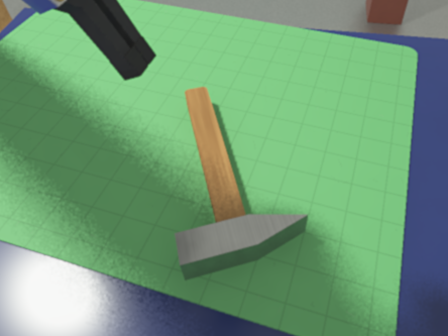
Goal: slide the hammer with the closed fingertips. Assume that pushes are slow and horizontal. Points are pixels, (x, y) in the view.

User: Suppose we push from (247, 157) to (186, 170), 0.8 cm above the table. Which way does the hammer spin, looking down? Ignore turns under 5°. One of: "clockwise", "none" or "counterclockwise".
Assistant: counterclockwise
